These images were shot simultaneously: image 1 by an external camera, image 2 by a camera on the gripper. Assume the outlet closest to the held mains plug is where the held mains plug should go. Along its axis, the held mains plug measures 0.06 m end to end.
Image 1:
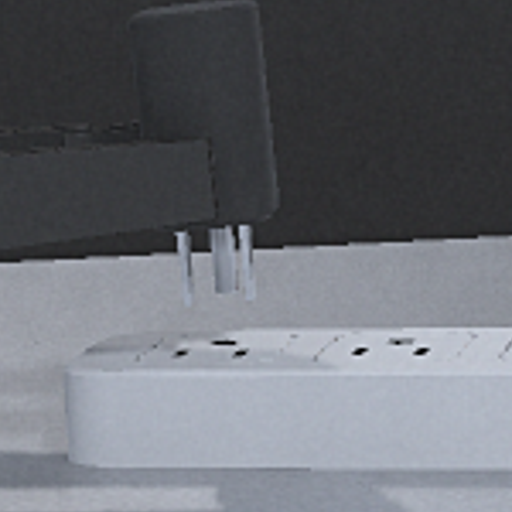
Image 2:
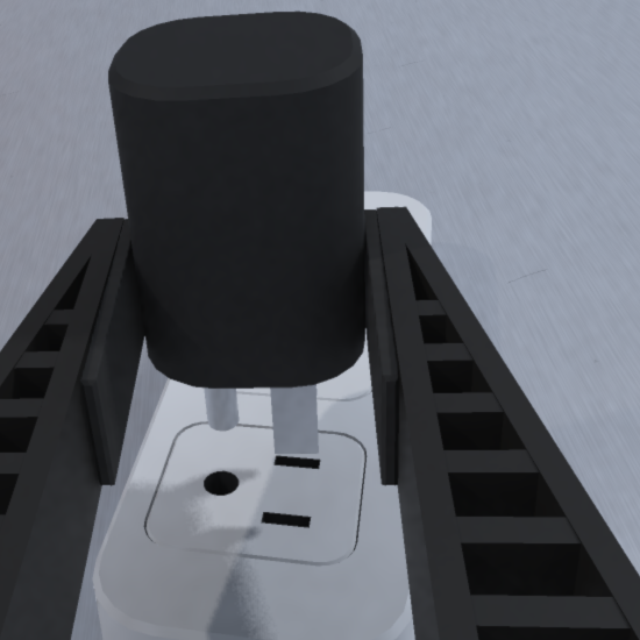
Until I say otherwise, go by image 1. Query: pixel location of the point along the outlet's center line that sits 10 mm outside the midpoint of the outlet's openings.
[214, 300]
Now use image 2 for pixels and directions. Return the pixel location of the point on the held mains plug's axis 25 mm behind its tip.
[251, 285]
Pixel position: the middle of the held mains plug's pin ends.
[262, 422]
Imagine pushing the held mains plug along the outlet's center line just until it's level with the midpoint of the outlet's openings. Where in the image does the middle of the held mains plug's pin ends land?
[265, 476]
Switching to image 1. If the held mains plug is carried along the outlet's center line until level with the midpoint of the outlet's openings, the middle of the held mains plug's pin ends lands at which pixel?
[227, 349]
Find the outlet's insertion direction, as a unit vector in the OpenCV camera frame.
[0.07, 0.99, 0.15]
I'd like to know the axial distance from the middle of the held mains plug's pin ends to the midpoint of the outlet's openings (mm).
11 mm
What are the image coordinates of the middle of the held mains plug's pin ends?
[224, 297]
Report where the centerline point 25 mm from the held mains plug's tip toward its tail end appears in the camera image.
[210, 177]
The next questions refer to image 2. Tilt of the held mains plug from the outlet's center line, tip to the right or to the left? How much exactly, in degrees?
Right, 1°
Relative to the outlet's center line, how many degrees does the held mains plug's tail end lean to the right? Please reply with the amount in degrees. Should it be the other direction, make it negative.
-1
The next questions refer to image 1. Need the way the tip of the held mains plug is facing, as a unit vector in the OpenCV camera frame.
[0.12, 0.98, 0.13]
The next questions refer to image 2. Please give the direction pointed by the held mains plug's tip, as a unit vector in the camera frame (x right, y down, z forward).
[0.11, 0.85, 0.51]
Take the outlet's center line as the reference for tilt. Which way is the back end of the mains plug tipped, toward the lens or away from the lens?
Toward the lens
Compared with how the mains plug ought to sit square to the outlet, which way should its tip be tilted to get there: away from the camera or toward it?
Toward it
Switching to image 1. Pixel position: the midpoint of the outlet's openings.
[217, 348]
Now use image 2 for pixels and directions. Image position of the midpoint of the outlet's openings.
[258, 486]
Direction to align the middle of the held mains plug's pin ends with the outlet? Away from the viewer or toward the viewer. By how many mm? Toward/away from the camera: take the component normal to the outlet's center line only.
Toward, 2 mm
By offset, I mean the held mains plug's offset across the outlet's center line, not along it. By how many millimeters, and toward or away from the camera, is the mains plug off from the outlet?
2 mm away from the camera.
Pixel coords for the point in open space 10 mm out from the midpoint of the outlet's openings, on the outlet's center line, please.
[255, 435]
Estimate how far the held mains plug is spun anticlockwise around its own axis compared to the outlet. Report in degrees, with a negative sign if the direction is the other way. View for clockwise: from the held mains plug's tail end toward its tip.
8
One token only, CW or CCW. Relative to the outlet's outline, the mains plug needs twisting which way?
CW
